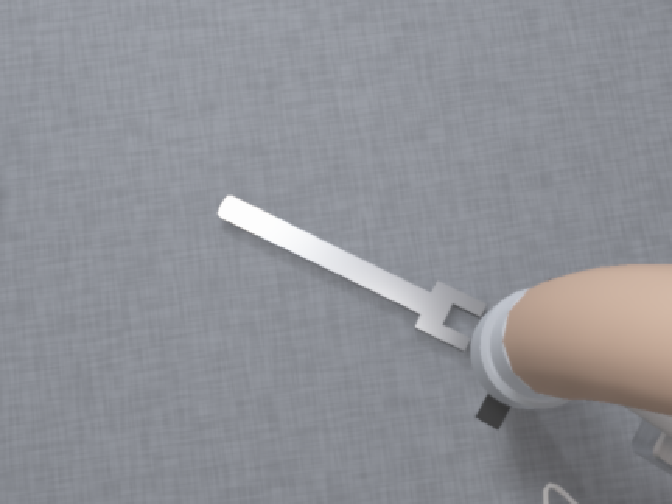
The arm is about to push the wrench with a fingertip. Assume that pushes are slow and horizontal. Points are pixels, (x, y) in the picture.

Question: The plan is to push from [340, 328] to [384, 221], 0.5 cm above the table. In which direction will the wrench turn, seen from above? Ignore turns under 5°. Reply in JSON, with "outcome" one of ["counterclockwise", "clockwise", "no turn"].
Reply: {"outcome": "counterclockwise"}
